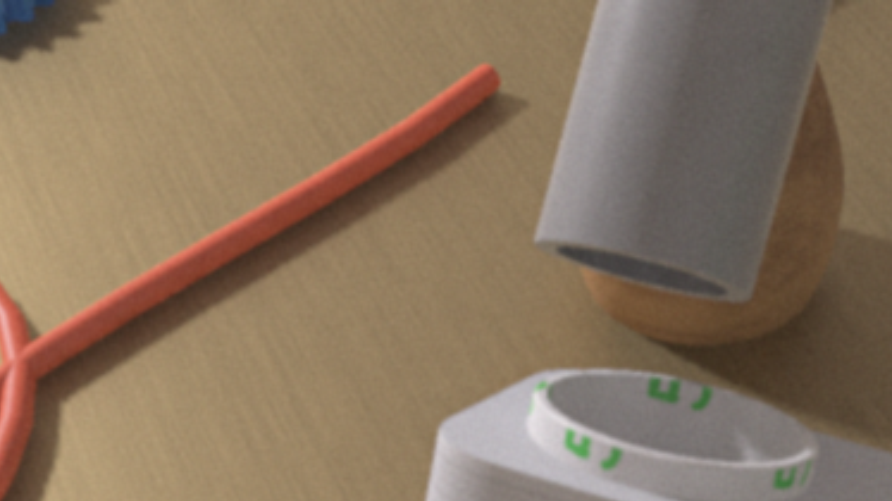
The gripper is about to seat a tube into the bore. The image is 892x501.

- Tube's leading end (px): [641, 271]
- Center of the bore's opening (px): [676, 415]
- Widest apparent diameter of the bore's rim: 266 px
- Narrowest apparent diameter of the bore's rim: 74 px
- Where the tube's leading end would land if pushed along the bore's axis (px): [621, 366]
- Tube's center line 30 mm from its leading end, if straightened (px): [687, 56]
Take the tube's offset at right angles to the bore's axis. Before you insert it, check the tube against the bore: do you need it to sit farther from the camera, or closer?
Closer
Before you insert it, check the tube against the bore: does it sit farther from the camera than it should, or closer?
Farther
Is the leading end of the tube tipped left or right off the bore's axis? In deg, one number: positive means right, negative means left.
-3.0
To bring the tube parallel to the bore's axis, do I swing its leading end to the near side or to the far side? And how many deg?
Far side, 19.7°
